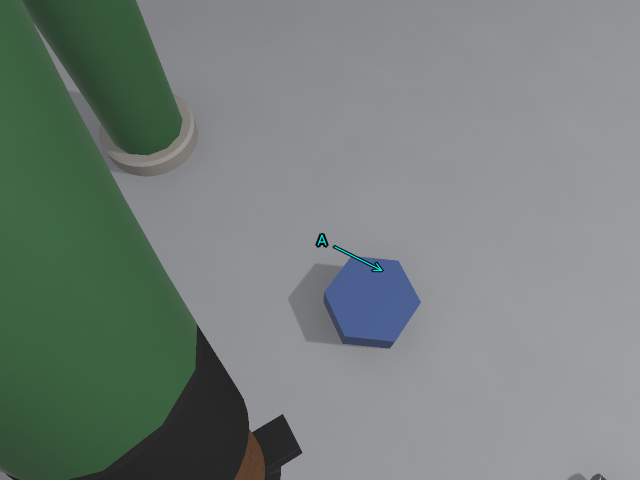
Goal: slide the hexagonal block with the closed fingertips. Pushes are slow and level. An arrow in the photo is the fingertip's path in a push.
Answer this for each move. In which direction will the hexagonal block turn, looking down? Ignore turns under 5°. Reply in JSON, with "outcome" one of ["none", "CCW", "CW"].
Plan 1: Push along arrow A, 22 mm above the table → {"outcome": "CW"}
